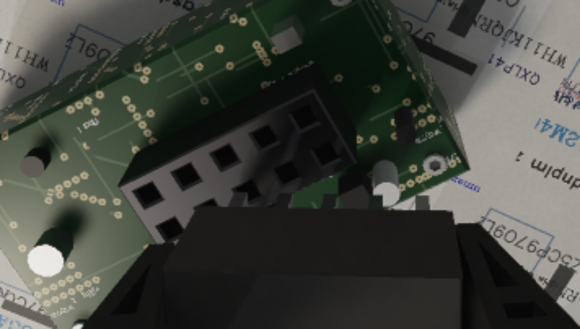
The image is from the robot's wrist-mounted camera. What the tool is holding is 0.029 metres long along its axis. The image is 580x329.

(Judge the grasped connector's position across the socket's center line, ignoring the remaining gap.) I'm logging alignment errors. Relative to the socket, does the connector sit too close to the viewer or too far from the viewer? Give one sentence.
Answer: It sits too far from the viewer.

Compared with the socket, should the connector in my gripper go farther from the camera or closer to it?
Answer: It should go closer to the camera.

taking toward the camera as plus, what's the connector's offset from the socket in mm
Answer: -4.6 mm

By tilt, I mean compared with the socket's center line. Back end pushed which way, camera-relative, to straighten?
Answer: Away from the camera.

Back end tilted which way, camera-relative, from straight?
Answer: Toward the camera.

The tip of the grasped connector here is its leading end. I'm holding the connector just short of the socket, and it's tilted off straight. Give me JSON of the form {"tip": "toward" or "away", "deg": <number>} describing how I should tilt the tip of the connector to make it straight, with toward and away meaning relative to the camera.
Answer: {"tip": "toward", "deg": 6}

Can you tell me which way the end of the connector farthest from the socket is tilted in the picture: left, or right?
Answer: Left

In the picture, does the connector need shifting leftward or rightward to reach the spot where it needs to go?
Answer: It needs shifting leftward.

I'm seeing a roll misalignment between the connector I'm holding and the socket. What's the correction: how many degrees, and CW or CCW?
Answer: 27° CCW

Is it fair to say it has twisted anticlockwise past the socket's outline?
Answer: No
